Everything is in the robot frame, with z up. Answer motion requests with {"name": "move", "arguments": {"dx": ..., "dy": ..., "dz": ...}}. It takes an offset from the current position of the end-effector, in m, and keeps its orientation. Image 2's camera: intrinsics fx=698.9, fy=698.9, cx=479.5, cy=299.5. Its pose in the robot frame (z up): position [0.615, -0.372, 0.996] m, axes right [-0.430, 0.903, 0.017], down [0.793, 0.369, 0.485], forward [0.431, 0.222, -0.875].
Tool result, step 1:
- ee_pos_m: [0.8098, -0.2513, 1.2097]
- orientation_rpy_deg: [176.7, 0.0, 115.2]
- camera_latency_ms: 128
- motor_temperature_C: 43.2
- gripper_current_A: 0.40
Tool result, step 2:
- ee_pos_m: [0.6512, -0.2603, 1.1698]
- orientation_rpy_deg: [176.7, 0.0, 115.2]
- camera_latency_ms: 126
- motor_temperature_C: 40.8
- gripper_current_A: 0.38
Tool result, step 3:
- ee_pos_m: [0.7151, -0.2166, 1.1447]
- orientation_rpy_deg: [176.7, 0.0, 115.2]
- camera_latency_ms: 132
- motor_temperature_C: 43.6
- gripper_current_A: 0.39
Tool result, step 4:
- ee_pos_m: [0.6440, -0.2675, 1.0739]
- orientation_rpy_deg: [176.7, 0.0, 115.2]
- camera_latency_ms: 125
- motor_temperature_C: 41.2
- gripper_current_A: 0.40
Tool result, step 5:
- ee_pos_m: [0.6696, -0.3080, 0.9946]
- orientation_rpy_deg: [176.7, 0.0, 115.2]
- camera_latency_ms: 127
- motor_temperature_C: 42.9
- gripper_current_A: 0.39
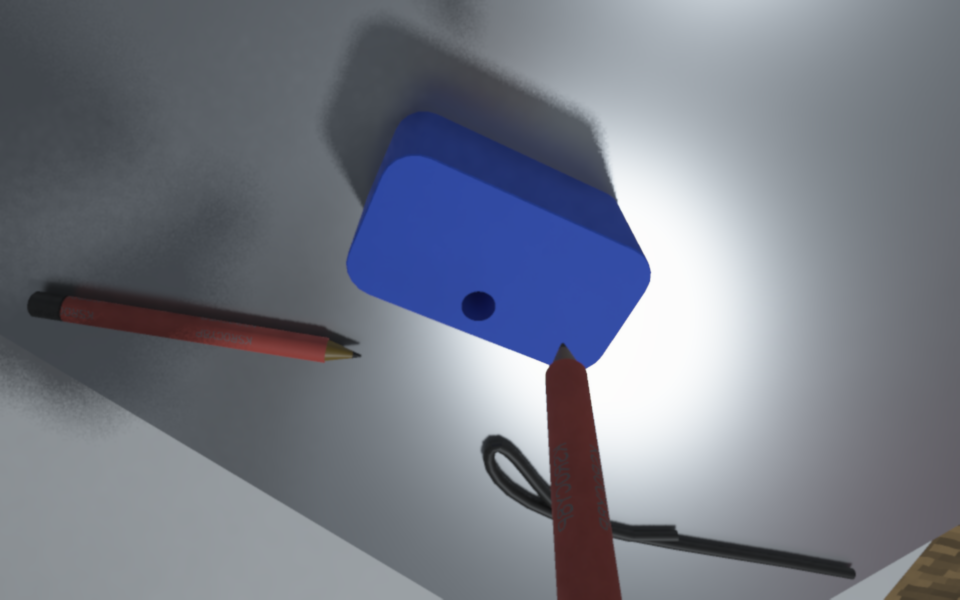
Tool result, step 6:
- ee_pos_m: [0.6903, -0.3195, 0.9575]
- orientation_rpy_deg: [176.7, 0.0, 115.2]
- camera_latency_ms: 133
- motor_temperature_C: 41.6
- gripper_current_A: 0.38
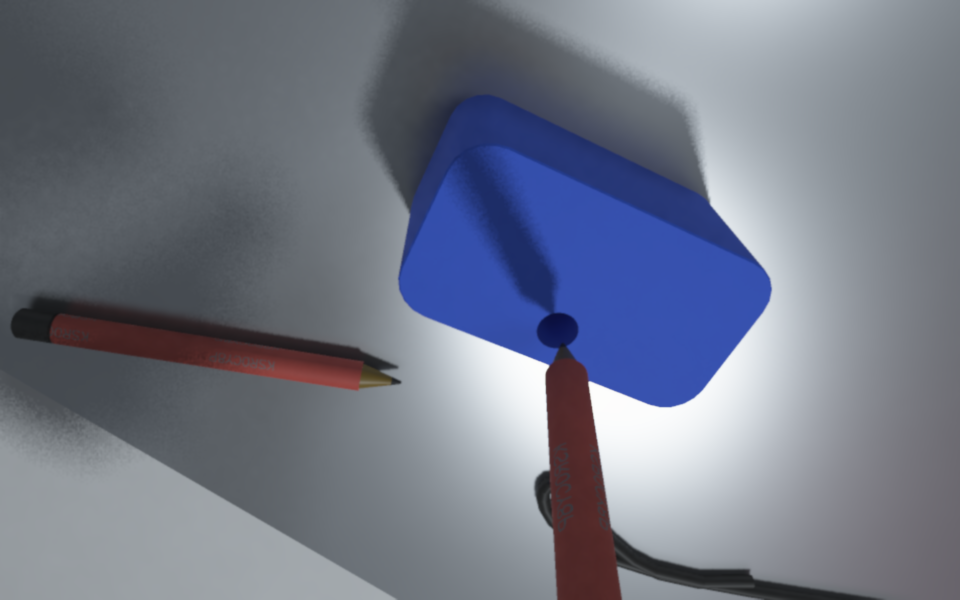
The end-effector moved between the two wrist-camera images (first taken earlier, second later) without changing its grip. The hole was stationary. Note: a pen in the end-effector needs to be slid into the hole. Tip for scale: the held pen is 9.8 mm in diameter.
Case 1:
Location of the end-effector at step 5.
[0.6696, -0.3080, 0.9946]

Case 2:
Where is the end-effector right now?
[0.6903, -0.3195, 0.9575]
